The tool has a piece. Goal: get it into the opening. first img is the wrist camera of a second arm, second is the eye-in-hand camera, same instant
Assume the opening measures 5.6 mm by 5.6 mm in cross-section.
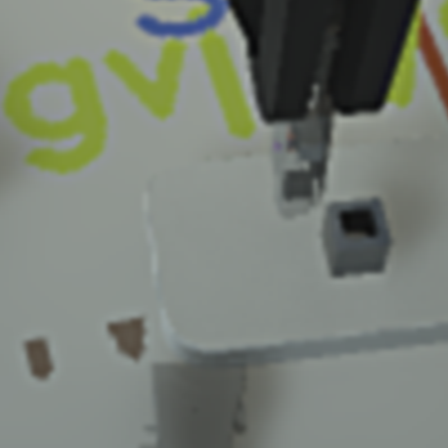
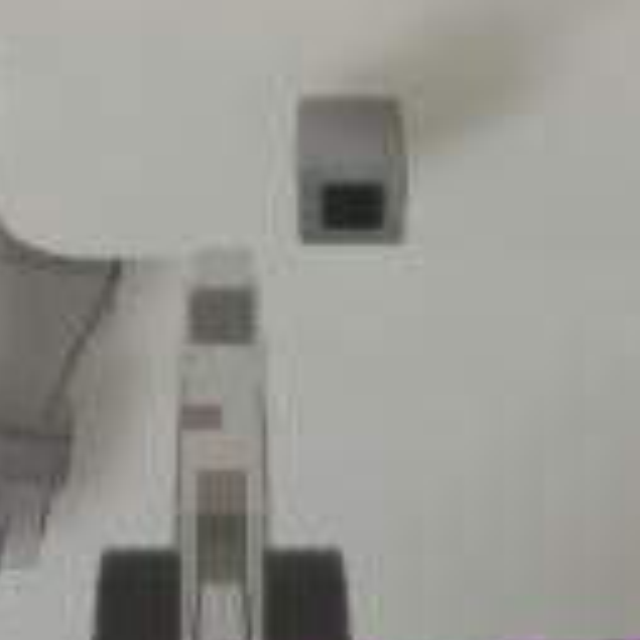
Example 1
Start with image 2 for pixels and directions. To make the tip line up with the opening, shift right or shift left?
right
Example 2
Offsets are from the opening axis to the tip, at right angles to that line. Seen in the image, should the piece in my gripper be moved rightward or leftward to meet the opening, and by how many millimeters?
Rightward, 11.0 mm
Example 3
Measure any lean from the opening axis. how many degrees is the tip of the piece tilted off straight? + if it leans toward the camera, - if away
-4°
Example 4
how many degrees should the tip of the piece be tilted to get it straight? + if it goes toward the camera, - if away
+4°
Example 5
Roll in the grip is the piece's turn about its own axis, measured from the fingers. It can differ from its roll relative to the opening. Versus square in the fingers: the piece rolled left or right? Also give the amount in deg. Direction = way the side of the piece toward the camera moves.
Unclear from this view: probably between 3° left and 25° right. I'd look again from closer, or from another side.
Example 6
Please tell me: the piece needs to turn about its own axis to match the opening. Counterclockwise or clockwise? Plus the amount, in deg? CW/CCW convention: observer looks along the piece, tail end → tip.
Can't tell exactly from this view: probably between 19° clockwise and 9° counterclockwise. I'd look again from closer, or from another side.
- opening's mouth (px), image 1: (358,223)
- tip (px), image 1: (292,205)
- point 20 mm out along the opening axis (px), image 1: (374,146)
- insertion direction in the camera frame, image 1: [-0.02, 0.52, 0.85]
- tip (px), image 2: (221,267)
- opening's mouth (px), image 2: (353,206)
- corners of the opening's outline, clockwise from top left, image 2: (320,181), (388,181), (385,230), (318,230)
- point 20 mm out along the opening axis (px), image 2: (371,416)
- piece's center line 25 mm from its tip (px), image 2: (221,549)
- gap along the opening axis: 6.6 mm
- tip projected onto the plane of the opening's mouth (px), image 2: (221,204)
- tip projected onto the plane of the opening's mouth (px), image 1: (289,230)
